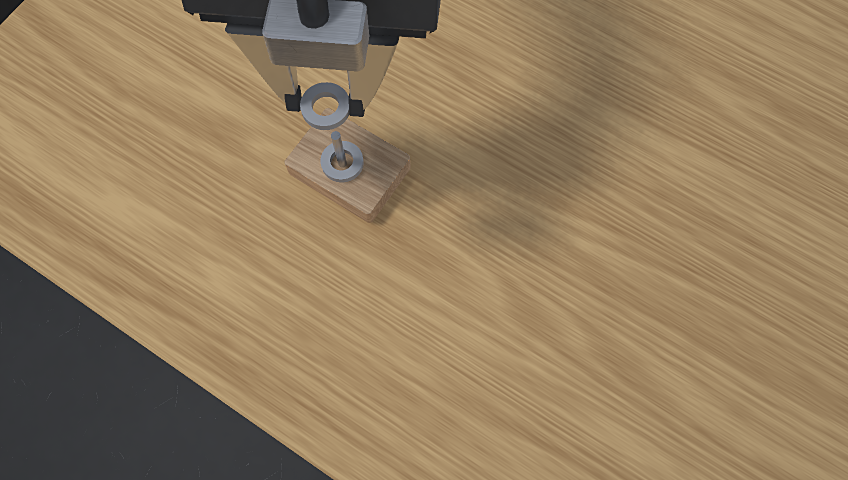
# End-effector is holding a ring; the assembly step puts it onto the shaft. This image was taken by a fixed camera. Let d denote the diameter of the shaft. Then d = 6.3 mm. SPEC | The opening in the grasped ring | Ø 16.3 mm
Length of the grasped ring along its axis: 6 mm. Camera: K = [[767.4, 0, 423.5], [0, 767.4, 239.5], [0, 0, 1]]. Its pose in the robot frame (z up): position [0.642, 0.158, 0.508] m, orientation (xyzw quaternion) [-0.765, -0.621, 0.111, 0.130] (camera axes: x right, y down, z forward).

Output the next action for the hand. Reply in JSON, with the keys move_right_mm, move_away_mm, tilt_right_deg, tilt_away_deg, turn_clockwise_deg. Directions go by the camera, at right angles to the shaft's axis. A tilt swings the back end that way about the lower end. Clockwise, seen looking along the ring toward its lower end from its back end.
{"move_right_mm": 1.6, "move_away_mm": 1.8, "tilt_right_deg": 0, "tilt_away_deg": 0, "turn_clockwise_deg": 0}
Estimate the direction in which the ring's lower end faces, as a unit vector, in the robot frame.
[0.00, 0.00, -1.00]
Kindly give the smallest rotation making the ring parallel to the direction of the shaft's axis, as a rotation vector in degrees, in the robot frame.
[0, 0, 0]
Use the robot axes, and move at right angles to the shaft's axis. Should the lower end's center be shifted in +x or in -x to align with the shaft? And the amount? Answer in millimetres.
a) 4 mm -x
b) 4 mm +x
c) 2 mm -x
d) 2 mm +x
c
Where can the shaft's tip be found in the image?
(335, 135)
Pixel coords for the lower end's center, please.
(326, 108)
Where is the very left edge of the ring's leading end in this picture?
(302, 114)
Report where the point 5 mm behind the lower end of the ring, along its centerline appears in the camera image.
(325, 104)
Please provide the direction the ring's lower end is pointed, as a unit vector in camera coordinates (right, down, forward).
[0.01, 0.34, 0.94]
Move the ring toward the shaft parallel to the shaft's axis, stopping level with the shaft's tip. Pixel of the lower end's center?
(333, 138)
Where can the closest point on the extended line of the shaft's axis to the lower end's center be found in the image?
(328, 105)
